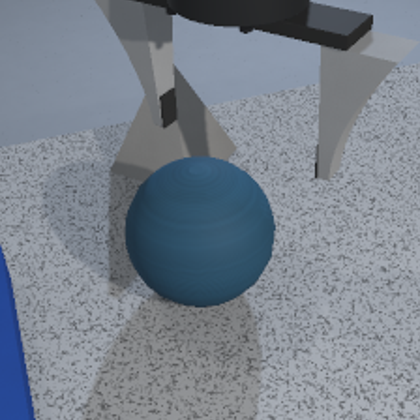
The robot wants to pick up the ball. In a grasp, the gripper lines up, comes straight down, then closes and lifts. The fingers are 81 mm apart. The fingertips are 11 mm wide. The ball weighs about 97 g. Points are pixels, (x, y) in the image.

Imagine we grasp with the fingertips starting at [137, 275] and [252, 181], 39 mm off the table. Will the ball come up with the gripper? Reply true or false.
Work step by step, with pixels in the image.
Way in: clear.
The fingers overlap it by 29 mm from their tips.
Width at the pads: 66 mm
Once gripped, the pads press on it about 10° from head-on.
Weight: about 97 g
Center of mass: [200, 231], 1 mm horizontally from the middle of where it's gripped
The pads can hold that.
Answer: true
